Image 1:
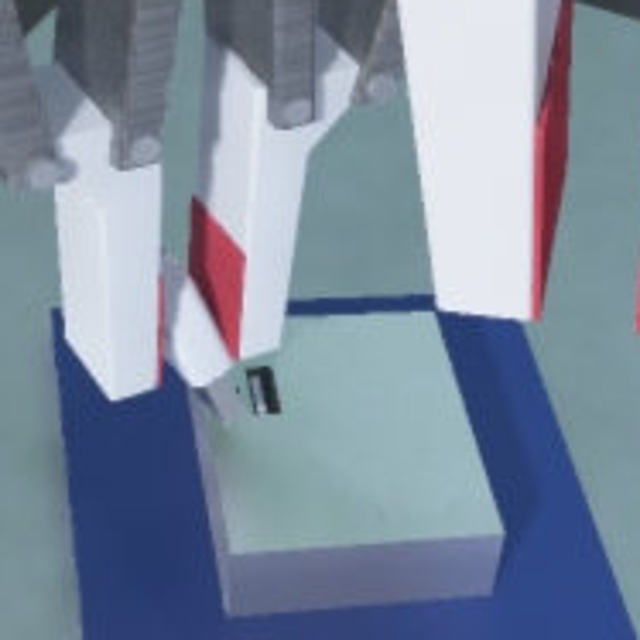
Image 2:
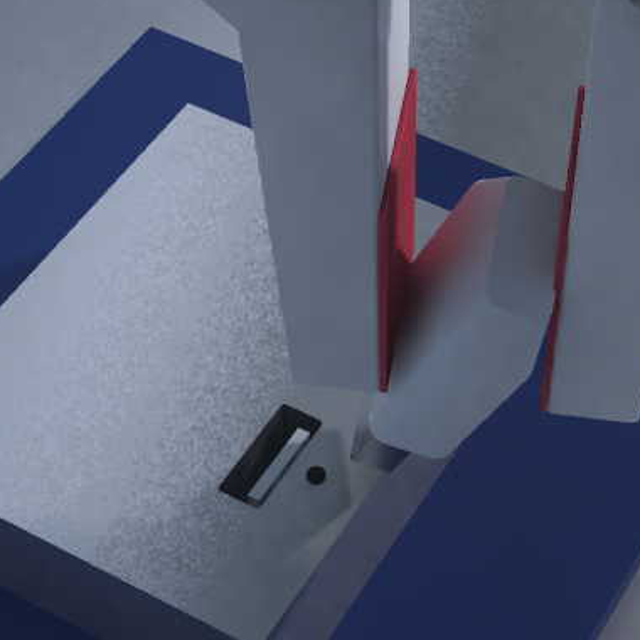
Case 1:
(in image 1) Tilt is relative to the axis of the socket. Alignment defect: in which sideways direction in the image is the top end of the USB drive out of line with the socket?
Left

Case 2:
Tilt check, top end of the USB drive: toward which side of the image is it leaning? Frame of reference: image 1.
Left

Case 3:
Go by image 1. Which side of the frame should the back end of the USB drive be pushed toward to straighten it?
Right

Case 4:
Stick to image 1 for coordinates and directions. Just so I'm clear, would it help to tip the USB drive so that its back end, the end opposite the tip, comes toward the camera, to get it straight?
No

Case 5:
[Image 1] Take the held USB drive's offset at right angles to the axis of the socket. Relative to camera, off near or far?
Near

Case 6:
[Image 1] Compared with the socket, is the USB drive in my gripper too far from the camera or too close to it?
It's too close to the camera.

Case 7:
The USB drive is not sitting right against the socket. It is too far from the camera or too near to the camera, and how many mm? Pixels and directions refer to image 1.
Too near to the camera, by 8.7 mm.

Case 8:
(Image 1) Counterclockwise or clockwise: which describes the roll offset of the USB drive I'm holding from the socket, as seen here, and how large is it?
Counterclockwise, 21.2°.

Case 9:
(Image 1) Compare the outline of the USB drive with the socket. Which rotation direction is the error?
Counterclockwise

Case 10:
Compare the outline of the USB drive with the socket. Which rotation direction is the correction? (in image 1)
Clockwise

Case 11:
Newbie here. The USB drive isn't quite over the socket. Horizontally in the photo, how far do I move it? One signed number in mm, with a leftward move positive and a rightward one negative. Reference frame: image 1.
-7.1 mm
